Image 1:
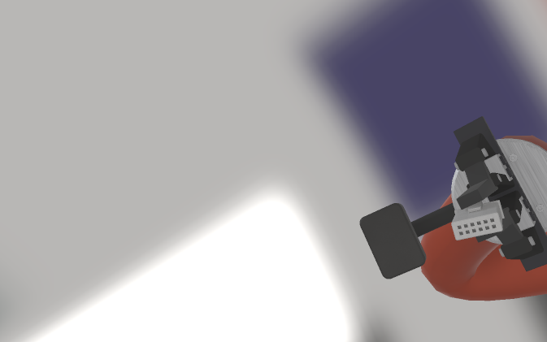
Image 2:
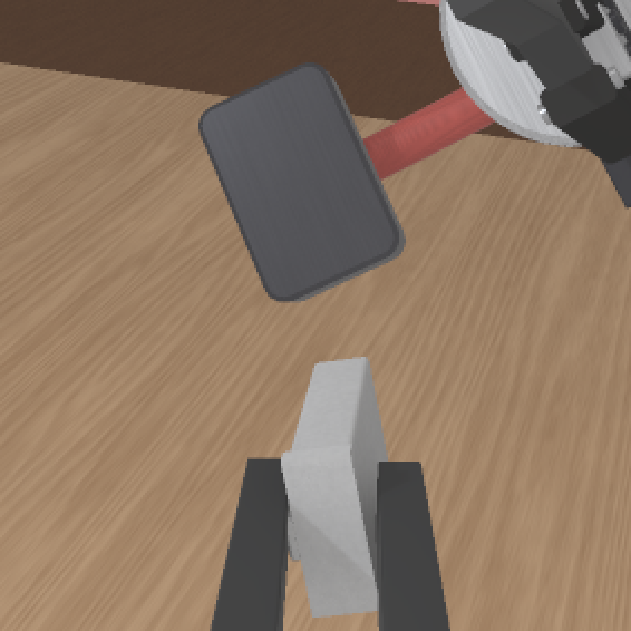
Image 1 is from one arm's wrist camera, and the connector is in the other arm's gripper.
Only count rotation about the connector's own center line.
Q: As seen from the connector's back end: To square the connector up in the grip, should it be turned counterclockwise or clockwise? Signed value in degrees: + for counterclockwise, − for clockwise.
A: -12

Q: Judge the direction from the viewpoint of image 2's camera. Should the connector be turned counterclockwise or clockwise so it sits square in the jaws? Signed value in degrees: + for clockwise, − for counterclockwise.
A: 12

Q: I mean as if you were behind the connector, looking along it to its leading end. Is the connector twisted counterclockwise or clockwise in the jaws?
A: counterclockwise

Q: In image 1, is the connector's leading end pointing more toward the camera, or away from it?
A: toward

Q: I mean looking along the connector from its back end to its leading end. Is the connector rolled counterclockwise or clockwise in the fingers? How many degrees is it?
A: counterclockwise, 12°
